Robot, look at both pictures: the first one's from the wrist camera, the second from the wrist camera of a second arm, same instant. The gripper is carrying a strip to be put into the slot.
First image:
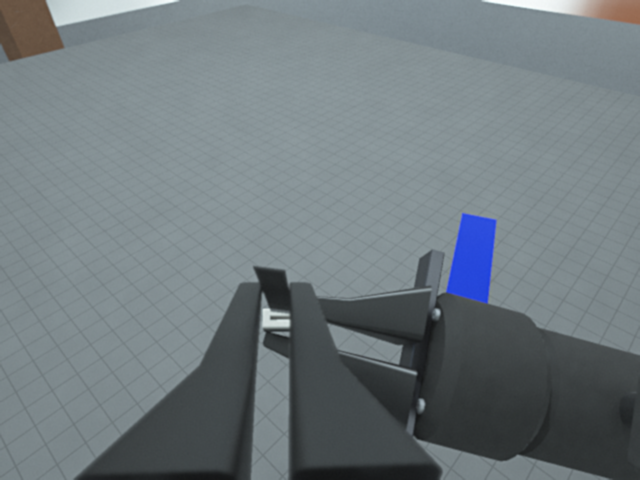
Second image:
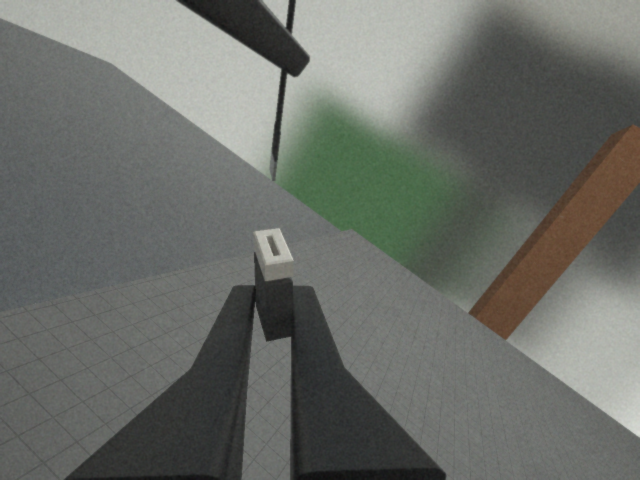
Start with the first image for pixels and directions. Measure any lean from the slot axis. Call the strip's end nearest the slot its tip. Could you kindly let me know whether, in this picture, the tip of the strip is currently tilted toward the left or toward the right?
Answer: The tip is tilted toward the right.

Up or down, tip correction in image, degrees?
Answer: Up 7.8°

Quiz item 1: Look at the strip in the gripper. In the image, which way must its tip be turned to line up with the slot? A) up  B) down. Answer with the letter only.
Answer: A

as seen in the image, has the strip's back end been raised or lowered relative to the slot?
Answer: it's been raised.

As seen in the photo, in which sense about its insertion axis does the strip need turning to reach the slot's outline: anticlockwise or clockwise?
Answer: anticlockwise

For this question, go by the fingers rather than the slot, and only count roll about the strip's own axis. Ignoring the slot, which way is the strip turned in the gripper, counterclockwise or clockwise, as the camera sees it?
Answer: It's turned clockwise in the gripper.

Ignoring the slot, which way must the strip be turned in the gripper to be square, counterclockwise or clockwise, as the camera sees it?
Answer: It must be turned counterclockwise in the gripper.

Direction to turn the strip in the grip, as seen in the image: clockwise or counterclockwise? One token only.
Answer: counterclockwise
